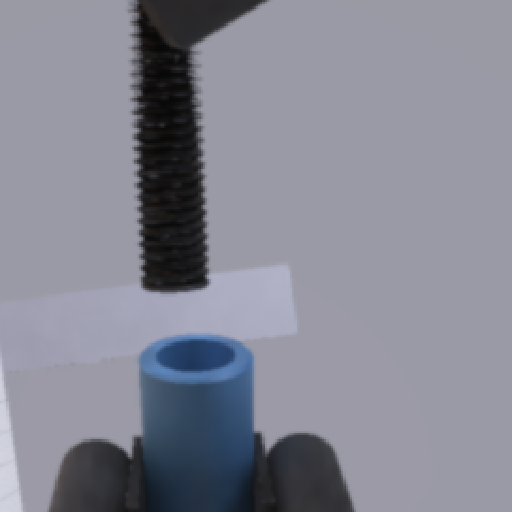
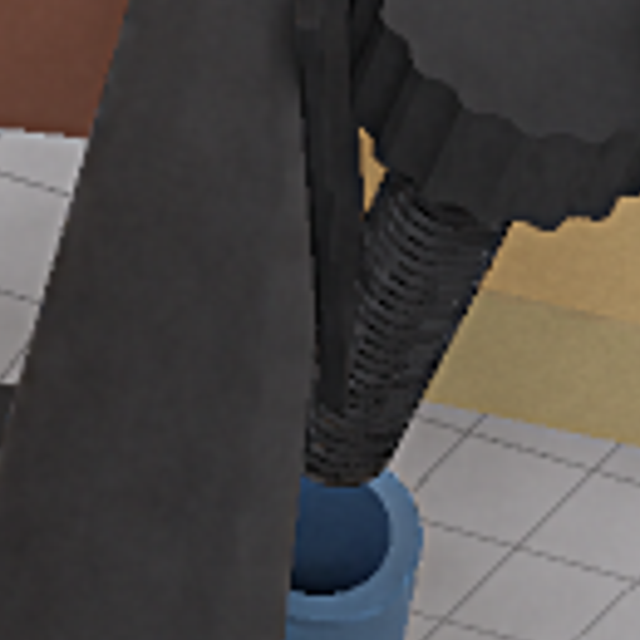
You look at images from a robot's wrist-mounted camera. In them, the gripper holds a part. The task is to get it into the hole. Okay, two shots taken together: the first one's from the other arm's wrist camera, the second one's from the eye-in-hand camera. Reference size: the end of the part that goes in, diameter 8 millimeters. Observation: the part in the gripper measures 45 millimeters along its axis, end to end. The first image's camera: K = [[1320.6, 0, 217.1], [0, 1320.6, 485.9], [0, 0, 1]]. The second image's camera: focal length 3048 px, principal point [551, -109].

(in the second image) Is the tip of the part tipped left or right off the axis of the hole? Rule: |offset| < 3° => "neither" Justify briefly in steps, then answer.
Tip at [333, 435]
30 mm back along its center line: [469, 154]
If it were straight, that would be at [374, 150]
The difference has a component of 94.3 px right
At about 18.21 px/mm, that's 94.3 / 18.21 = 5.2 mm
Its rear end leans asin(5.2 / 30) = 10° that way, so its tip points left
Final answer: left

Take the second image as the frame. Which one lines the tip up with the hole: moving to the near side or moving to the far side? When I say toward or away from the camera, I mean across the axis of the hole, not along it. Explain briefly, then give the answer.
The second image: tip at [333, 435], hole at [319, 530]
The first image: tip at [175, 286], hole at [195, 355]
Let g be the gap along the axis, d the offset away from the second image's camera, and s the offset to the right in the second image
s ≈ 0.0 mm
In the second image it looks 5.8 mm out along the axis: 0.49 g + 0.87 d = 5.8
In the first image it looks 7.7 mm out along the axis: 0.91 g + 0.05 d + 0.41 s = 7.7
Solving: g = 8.4 mm, d = 2.0 mm
Final answer: near side

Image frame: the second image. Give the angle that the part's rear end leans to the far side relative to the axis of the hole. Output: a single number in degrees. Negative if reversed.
+2

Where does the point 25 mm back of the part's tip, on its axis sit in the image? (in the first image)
[164, 50]

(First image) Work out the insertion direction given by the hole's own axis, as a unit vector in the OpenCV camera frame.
[0.02, 0.87, 0.50]

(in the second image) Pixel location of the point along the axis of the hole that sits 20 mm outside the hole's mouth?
[344, 361]

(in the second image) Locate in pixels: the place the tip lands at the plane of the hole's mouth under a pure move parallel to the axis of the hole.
[323, 503]

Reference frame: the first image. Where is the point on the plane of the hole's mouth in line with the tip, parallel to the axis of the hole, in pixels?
[178, 355]

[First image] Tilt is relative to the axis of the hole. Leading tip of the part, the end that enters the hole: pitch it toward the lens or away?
Away

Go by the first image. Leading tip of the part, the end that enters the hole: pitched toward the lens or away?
Toward the lens
